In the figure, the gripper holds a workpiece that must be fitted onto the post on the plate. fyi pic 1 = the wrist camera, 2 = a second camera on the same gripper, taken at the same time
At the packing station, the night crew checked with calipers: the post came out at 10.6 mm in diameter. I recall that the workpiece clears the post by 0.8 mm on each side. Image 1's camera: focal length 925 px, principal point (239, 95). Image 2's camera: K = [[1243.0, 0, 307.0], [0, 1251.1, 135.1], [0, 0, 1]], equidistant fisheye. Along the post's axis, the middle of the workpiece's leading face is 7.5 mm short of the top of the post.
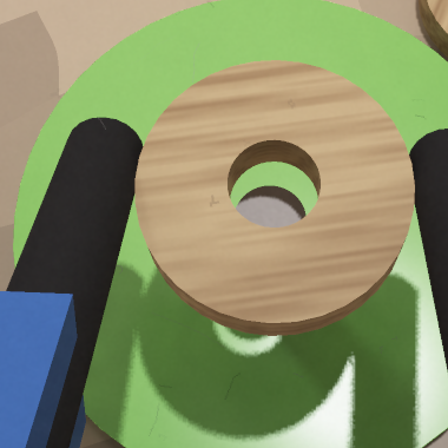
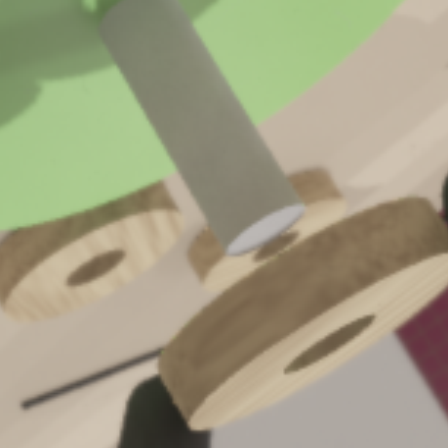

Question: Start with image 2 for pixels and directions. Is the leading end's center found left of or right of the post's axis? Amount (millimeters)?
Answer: Left, 0.5 mm

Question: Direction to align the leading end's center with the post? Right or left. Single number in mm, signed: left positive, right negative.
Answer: -0.5

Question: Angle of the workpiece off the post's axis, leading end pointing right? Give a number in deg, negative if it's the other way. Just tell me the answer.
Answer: -1
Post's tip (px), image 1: (269, 219)
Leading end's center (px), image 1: (274, 202)
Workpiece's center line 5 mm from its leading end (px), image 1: (273, 189)
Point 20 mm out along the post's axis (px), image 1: (270, 167)
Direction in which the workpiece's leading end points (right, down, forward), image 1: [0.04, 0.45, 0.89]
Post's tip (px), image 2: (266, 231)
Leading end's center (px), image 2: (295, 288)
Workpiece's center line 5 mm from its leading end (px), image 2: (318, 325)
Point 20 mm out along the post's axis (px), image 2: (356, 380)
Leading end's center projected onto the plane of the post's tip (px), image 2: (262, 233)
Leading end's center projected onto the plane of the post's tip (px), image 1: (273, 220)
